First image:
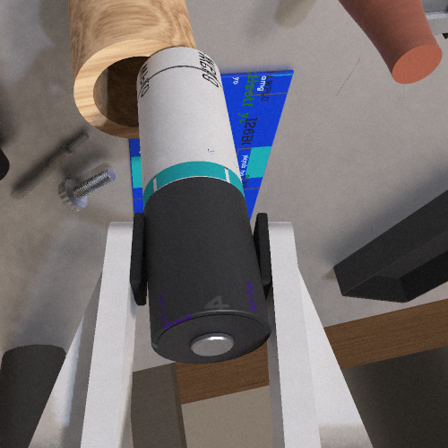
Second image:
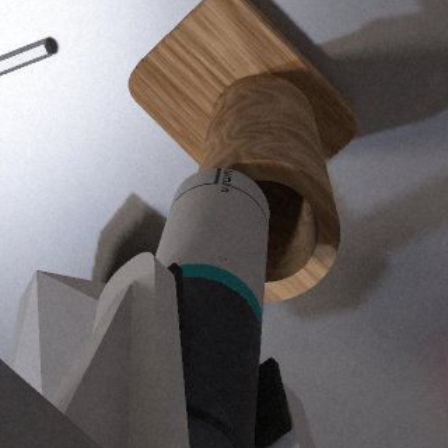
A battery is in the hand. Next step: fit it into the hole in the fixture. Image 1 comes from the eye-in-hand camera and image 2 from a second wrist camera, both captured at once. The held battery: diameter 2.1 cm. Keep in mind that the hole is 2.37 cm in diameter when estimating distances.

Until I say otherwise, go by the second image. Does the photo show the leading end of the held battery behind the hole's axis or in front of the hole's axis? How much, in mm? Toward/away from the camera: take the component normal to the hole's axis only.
in front, 4.7 mm
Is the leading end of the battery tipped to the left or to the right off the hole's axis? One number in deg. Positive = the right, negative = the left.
2
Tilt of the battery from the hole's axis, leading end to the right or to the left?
right
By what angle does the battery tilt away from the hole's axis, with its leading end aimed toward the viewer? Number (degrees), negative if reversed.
6
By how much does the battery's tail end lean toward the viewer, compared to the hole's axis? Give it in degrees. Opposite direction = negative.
-6
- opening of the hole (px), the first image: [140, 94]
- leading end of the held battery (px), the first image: [178, 83]
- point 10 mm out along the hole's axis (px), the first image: [144, 123]
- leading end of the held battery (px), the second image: [220, 211]
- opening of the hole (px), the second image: [263, 231]
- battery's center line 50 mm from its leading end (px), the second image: [191, 367]
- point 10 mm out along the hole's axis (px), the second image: [263, 252]
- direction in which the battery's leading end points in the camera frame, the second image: [0.15, -0.30, 0.94]
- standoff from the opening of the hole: 1.8 mm
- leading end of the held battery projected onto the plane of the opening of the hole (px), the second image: [220, 208]
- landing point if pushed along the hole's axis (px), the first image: [177, 78]
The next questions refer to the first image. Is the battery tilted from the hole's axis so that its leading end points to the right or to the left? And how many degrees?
right, 3°
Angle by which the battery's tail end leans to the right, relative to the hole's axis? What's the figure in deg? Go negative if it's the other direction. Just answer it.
-3
